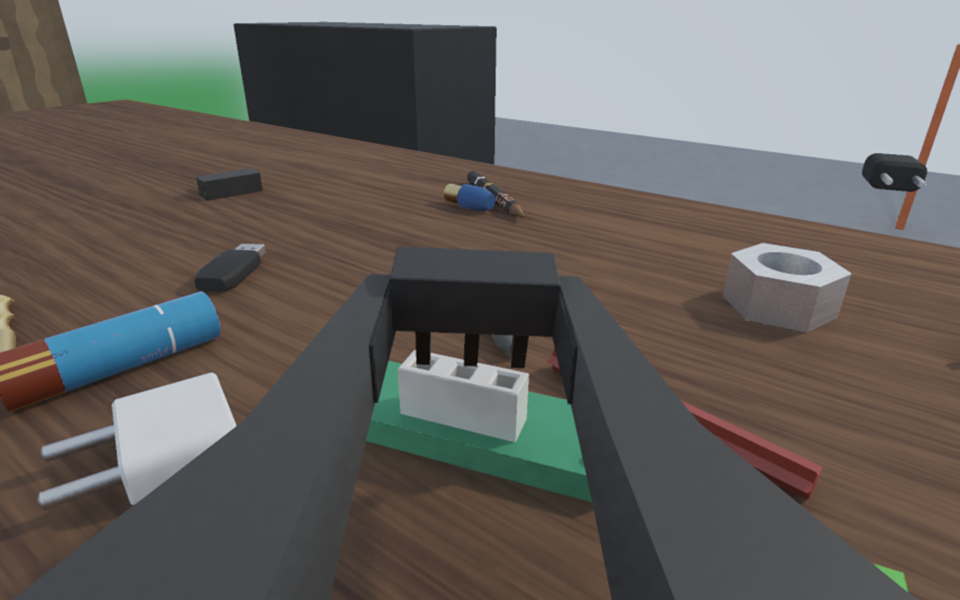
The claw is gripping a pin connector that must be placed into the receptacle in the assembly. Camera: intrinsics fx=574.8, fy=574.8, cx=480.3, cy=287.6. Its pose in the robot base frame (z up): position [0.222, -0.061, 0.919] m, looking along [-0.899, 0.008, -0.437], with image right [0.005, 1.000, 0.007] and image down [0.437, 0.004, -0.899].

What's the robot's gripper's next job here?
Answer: Tilt the pin connector's tail end 2° to the left and 10° further from the camera, pivoting on its lower end. Turn it 21° clockwise, as seen from its tail end. Shift the pin connector 2.1 mm to the left and 8.0 mm further from the camera. Then slide it straight in.
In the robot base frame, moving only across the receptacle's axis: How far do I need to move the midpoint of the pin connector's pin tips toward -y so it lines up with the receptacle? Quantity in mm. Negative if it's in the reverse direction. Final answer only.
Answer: 2.2
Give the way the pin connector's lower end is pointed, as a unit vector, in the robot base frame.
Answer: [-0.18, -0.04, -0.98]
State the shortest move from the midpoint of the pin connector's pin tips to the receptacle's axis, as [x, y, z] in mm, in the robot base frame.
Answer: [-8.0, -2.2, 0.0]
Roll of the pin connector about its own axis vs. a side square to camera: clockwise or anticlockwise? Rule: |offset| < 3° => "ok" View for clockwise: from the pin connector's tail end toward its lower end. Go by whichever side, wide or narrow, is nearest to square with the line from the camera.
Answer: ok
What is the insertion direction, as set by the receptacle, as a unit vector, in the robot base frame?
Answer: [0.00, 0.00, -1.00]
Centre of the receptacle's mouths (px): (462, 370)
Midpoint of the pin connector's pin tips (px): (470, 361)
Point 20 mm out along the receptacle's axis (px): (462, 305)
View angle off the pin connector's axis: 46°
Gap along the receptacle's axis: 8.1 mm
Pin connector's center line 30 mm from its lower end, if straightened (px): (470, 253)
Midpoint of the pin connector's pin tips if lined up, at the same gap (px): (462, 345)
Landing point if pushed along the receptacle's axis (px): (470, 387)
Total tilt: 11°
